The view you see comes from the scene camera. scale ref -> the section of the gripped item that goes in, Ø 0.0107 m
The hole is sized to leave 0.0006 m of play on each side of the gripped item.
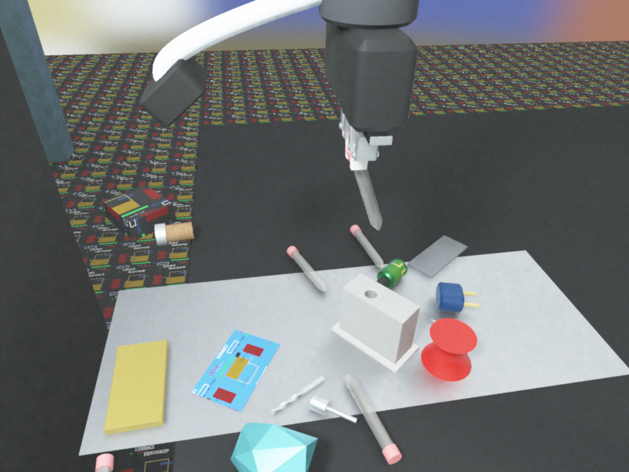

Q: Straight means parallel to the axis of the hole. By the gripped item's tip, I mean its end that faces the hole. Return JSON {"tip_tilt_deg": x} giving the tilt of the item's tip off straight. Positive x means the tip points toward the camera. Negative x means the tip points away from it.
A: {"tip_tilt_deg": -11}

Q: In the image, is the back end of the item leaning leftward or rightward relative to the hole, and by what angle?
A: Leftward, 17°

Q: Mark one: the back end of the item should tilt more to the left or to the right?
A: right
